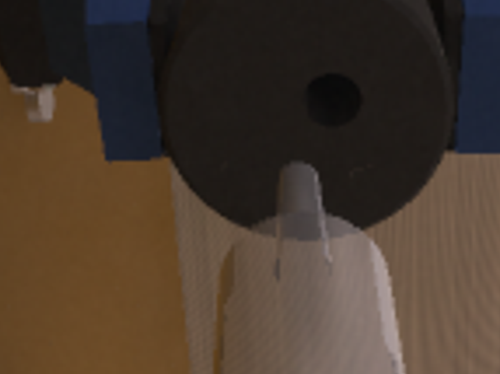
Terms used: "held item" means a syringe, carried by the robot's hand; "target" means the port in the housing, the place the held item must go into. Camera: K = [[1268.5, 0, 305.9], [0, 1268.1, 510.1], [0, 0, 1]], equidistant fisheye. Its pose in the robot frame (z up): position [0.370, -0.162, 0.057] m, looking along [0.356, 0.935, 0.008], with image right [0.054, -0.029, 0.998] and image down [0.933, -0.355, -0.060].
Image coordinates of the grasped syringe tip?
(298, 180)
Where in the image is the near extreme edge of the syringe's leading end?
(298, 162)
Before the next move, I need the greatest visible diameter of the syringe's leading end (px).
39 px
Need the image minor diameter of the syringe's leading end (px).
35 px
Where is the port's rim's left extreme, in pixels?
(302, 100)
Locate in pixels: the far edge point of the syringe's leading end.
(299, 197)
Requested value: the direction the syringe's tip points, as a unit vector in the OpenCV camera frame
[-0.03, -0.64, 0.76]
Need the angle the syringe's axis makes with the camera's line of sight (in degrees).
25°
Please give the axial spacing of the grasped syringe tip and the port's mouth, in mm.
21 mm
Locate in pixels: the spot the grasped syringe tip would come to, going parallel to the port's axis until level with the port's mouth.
(300, 102)
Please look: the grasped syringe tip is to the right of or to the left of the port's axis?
left
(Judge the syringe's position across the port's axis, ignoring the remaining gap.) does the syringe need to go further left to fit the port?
no
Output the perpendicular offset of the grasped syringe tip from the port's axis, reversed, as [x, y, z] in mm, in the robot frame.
[0.0, -0.2, 3.5]
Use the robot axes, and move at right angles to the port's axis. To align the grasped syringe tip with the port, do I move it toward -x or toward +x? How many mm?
0 mm
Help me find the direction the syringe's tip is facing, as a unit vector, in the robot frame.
[-0.33, 0.94, 0.02]
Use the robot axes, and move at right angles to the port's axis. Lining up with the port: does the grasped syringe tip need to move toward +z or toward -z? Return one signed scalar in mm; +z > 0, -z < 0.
3
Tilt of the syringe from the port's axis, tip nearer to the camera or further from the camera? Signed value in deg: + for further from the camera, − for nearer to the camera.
-1
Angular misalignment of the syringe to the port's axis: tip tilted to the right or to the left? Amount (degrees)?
left, 2°
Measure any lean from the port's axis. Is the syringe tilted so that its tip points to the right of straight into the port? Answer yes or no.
no
